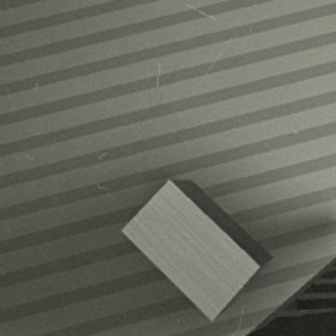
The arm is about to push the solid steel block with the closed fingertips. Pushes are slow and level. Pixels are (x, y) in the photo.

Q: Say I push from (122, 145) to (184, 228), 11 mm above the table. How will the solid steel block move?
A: It slides along with almost no turn.
